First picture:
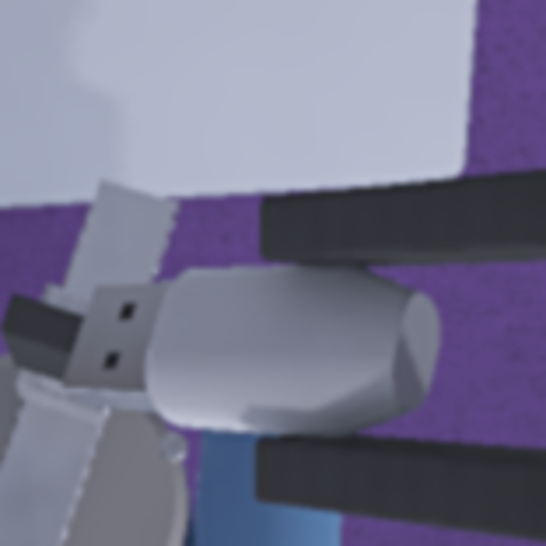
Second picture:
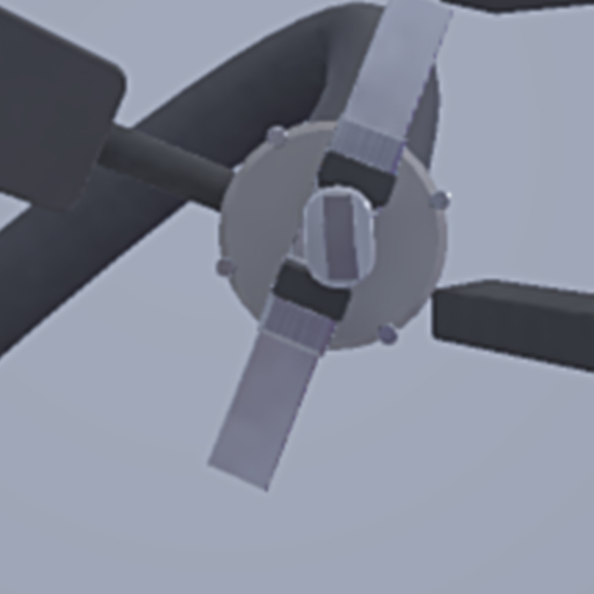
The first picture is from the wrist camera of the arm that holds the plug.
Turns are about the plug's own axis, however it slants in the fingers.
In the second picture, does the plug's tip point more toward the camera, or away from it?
toward

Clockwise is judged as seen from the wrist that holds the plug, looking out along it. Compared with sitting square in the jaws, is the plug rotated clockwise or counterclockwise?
clockwise
